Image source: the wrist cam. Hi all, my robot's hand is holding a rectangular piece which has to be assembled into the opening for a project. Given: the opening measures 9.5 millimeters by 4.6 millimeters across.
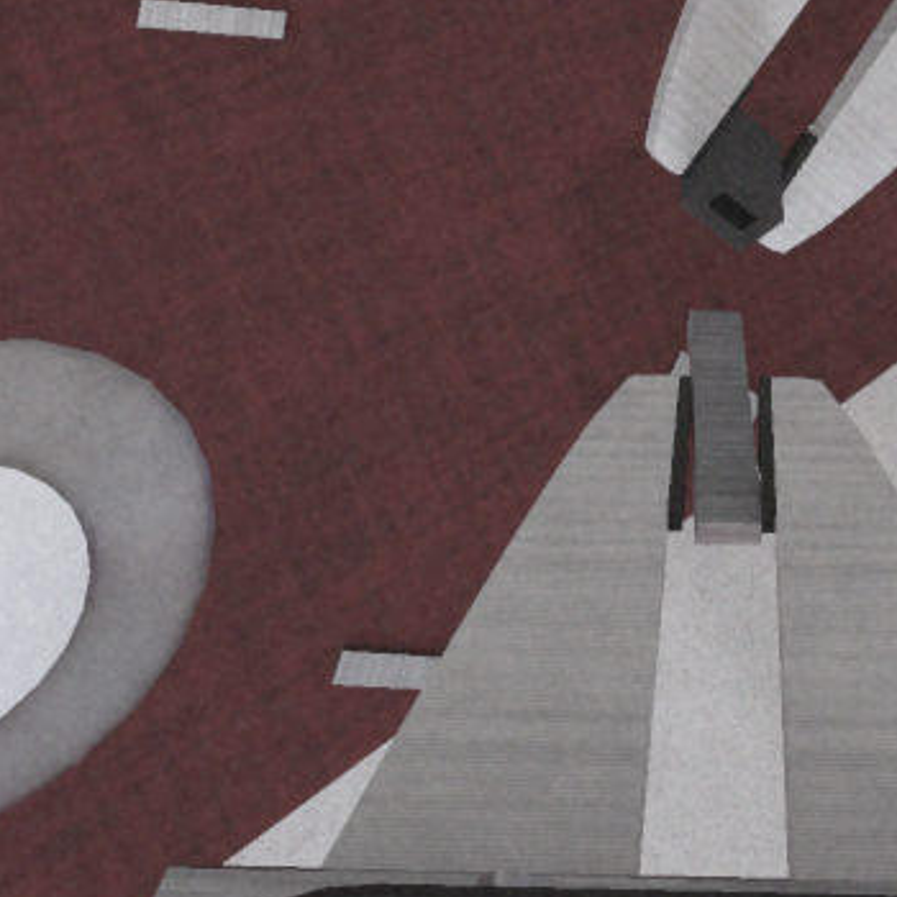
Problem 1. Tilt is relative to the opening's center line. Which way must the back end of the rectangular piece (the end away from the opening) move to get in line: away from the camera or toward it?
Away from the camera

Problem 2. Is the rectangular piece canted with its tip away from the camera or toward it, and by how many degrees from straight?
Tip away from the camera, 5°

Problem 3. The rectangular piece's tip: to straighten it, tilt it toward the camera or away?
Toward, by 5°.

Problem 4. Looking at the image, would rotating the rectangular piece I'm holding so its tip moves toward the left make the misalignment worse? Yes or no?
Yes

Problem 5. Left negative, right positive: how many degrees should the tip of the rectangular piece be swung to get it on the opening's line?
5°

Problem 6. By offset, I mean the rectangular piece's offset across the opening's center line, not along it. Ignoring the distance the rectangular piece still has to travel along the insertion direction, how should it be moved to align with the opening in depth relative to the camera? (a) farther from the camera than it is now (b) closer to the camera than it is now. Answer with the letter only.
b

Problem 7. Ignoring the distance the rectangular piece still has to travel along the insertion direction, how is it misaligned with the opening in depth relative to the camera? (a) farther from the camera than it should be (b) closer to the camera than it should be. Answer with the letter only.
a

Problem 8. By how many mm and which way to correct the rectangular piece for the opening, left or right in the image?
2.9 mm right

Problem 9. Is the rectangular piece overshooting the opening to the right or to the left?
left

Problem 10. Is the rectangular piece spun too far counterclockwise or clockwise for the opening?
Counterclockwise

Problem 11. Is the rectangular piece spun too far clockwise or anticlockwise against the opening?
anticlockwise
